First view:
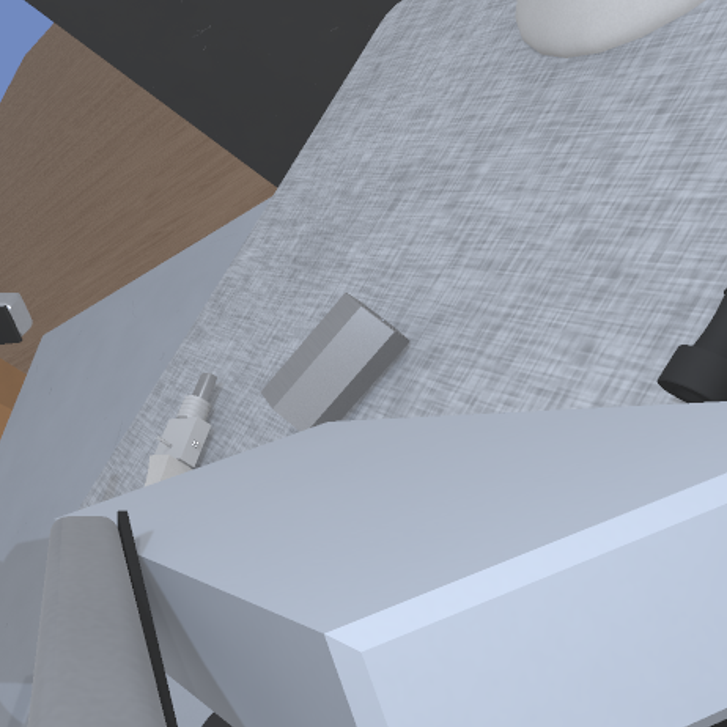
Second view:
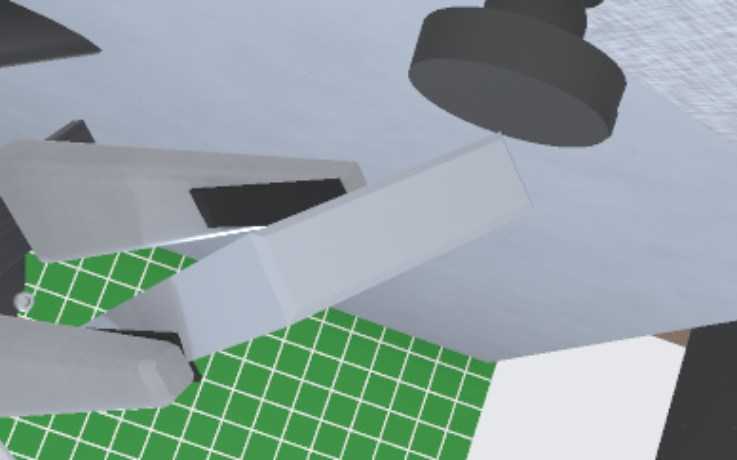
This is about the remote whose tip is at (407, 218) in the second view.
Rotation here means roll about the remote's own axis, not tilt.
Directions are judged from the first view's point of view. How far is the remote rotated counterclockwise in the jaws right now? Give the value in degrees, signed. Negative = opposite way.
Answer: 17.6
